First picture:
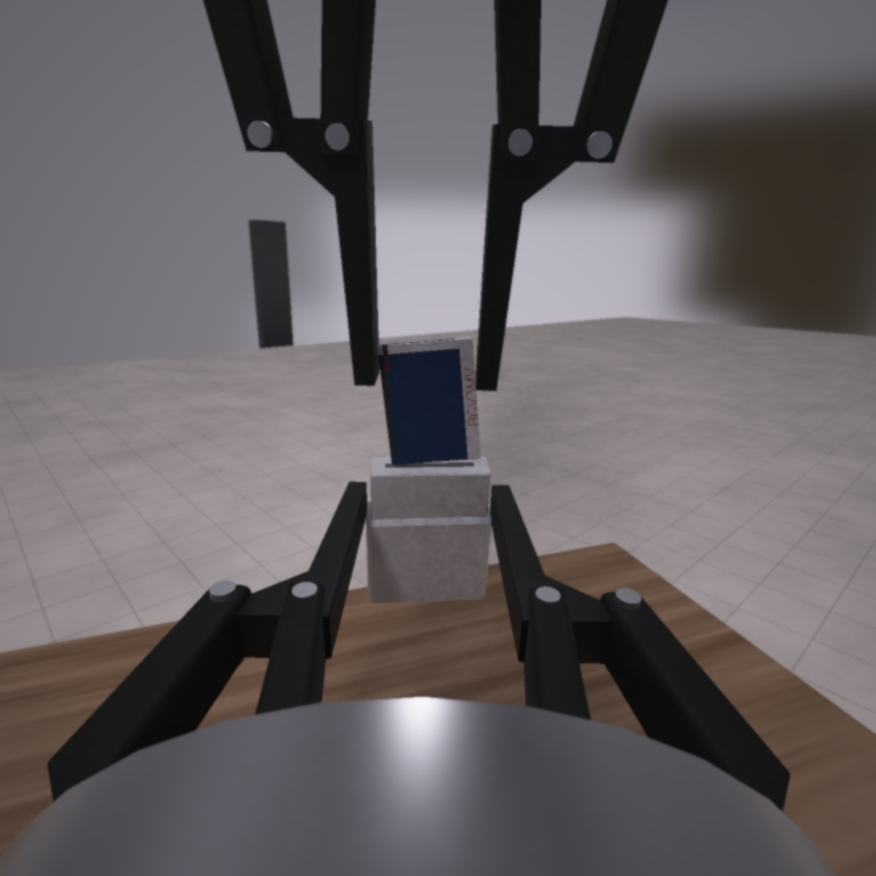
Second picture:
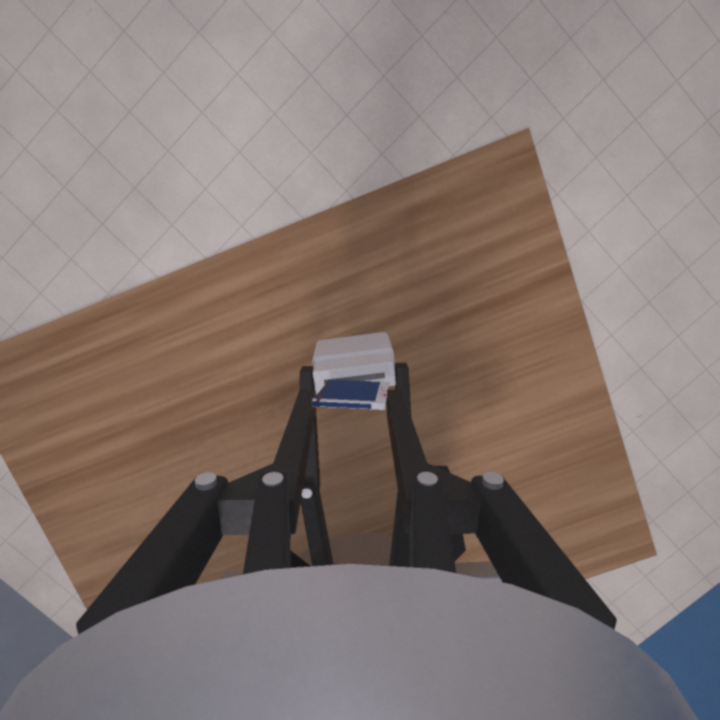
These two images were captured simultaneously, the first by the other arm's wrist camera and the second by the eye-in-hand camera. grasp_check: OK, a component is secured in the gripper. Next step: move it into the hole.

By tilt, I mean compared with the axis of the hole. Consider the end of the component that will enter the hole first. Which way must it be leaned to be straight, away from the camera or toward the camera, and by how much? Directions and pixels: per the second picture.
Toward the camera, 8°
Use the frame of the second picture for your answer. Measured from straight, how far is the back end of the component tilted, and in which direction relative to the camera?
8°, toward the camera
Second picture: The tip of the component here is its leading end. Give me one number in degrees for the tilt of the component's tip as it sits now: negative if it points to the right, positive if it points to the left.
-7°
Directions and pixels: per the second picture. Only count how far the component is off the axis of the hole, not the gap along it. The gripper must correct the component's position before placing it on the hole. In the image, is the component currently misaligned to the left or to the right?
To the right
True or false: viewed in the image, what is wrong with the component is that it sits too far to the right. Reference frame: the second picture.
True
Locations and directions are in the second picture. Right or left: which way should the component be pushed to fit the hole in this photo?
It should be pushed to the left.
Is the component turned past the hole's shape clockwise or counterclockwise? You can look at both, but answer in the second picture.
clockwise
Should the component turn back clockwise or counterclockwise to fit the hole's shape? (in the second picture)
counterclockwise
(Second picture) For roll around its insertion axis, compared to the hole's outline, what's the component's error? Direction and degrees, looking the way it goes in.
Clockwise 8°
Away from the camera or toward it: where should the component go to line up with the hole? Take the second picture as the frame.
Toward it
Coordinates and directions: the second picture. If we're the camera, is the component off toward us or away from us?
away from us
